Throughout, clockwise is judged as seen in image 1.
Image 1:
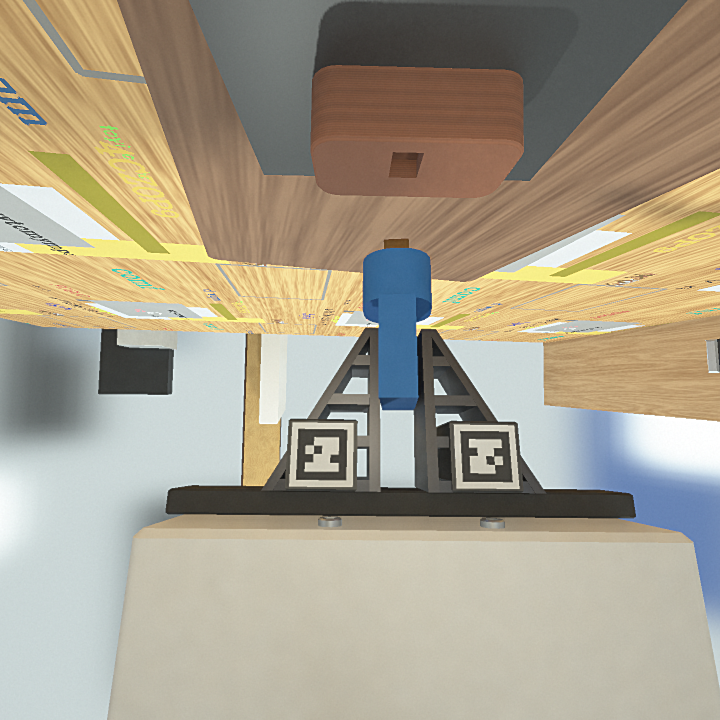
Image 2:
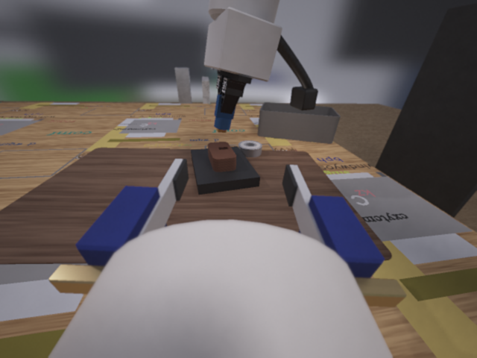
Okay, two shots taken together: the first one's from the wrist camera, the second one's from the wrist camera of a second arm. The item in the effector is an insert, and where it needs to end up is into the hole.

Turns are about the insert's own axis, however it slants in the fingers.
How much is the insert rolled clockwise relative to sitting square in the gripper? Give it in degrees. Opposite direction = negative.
-6
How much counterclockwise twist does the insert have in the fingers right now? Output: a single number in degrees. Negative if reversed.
6
